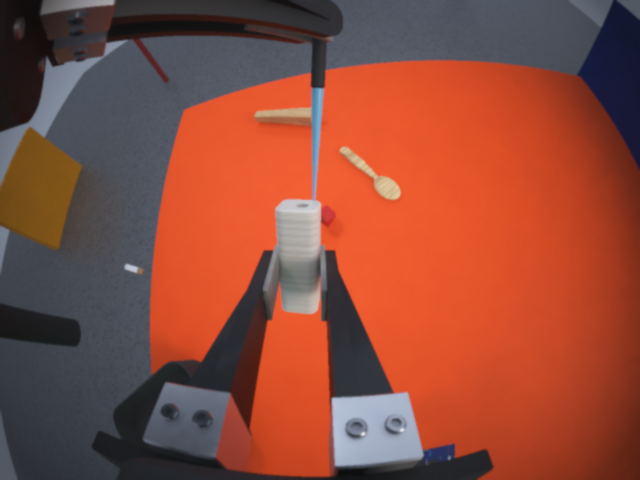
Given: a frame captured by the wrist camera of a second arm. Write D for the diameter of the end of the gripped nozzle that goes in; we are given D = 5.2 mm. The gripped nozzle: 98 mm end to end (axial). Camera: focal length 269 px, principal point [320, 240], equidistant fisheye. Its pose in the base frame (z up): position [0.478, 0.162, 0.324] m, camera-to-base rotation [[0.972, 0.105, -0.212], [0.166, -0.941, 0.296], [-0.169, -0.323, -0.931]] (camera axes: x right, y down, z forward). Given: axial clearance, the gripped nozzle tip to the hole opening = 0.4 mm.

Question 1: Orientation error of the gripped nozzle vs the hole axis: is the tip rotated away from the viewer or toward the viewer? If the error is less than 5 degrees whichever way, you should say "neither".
neither
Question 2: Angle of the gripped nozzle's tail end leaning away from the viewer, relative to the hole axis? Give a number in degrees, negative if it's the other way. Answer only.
-2
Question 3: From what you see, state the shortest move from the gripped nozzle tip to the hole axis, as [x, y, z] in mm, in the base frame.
[-3.4, -4.8, 5.3]
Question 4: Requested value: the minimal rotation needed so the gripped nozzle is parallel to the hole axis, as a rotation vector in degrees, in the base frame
[-2, -1, 1]
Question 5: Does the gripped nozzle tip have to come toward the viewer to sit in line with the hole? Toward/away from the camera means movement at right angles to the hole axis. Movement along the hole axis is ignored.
Yes
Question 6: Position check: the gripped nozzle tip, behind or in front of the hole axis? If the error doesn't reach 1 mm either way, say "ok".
Behind
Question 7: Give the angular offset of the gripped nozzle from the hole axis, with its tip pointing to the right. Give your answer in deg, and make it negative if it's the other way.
-1
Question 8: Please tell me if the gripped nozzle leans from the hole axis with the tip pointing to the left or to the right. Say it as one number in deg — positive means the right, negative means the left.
-1
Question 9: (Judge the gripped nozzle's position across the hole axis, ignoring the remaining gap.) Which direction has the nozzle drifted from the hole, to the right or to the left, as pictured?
It has drifted to the right.
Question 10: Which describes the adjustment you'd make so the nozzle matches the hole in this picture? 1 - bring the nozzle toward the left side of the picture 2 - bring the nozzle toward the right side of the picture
1
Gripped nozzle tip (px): [313, 200]
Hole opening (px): [302, 205]
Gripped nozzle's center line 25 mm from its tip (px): [315, 146]
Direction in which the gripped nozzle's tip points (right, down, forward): [-0.04, 0.90, 0.44]
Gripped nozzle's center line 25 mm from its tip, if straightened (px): [314, 145]
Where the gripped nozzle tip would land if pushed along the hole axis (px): [313, 201]
